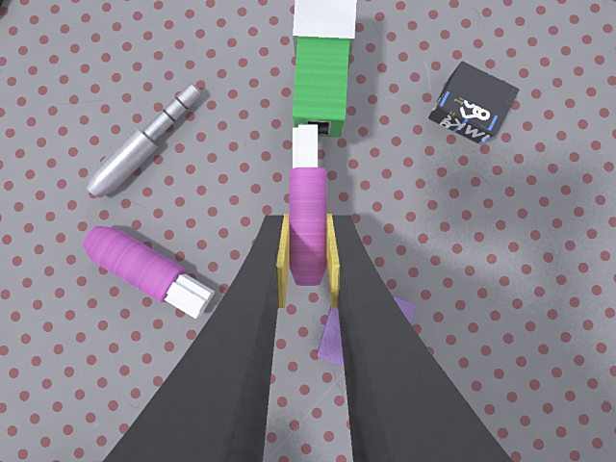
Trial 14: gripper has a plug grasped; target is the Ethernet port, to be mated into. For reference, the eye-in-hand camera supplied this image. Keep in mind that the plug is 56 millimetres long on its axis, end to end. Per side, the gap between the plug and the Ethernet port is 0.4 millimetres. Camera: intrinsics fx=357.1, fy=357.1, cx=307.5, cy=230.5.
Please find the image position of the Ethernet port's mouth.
(318, 128)

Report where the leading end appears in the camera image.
(308, 129)

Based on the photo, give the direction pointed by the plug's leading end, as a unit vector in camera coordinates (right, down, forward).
[0.00, -1.00, 0.02]

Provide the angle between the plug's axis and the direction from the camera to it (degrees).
73

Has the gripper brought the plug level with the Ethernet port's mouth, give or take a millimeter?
yes

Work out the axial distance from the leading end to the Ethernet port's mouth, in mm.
0.6

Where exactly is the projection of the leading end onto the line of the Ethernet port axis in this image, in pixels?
(318, 129)

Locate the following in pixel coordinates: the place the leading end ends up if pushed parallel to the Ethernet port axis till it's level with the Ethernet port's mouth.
(308, 128)

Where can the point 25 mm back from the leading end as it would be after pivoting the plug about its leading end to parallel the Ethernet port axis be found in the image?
(303, 198)

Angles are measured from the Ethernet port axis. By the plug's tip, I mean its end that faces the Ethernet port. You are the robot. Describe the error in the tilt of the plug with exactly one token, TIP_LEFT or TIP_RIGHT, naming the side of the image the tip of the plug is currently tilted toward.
TIP_LEFT

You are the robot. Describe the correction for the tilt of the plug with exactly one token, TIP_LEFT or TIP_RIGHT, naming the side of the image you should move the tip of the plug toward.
TIP_RIGHT

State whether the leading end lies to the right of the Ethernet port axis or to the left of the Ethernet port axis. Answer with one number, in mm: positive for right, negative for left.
-3.7

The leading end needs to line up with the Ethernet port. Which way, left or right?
right
